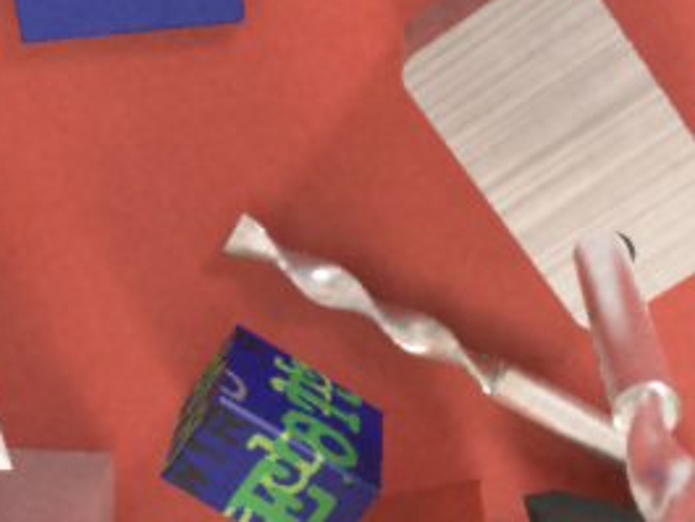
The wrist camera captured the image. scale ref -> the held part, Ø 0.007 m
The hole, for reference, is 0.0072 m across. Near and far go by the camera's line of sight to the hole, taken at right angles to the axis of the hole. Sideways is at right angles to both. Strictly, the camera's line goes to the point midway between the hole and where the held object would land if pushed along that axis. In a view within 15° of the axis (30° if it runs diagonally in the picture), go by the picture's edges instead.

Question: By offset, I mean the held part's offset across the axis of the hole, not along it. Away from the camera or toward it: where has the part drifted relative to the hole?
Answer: Toward it
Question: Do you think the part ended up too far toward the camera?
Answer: Yes
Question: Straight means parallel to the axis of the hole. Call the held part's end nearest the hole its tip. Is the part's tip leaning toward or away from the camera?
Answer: It's leaning toward the camera.
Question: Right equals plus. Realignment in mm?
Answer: 1.3 mm
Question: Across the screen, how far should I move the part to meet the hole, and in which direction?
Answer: 1.3 mm to the right
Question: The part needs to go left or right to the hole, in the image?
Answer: Right
